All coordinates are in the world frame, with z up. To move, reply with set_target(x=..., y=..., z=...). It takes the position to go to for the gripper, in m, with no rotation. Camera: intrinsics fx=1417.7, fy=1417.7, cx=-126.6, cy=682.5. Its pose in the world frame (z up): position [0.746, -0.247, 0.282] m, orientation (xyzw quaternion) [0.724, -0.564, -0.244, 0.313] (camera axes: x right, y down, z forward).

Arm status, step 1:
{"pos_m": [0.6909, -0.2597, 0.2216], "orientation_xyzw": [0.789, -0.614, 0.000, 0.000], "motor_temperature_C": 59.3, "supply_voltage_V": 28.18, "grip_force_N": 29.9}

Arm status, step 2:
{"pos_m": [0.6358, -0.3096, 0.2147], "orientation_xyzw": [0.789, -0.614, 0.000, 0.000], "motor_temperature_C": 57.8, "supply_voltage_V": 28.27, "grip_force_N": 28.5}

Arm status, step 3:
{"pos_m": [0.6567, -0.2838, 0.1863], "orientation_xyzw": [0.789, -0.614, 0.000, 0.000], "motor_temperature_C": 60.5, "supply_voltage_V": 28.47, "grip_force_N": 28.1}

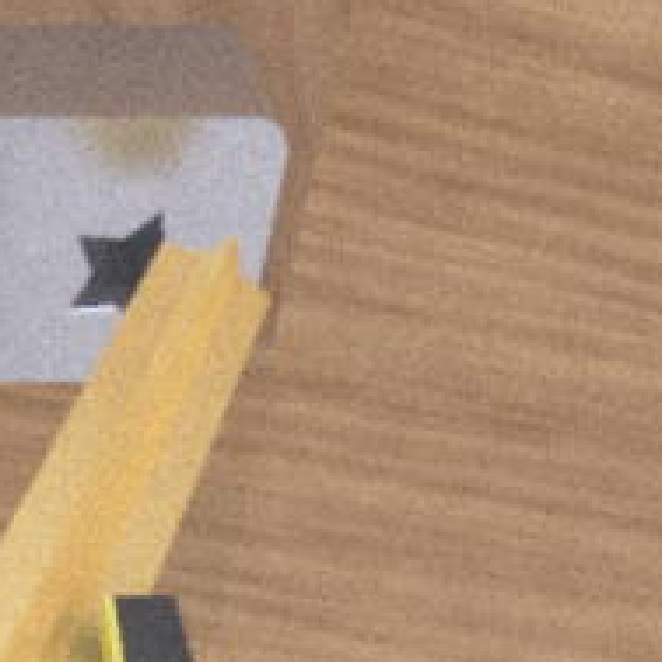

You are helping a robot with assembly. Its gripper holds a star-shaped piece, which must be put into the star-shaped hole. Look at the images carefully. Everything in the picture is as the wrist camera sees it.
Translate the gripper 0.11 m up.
set_target(x=0.6567, y=-0.2838, z=0.2963)
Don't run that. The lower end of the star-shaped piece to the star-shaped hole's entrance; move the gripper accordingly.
set_target(x=0.6451, y=-0.2806, z=0.1663)
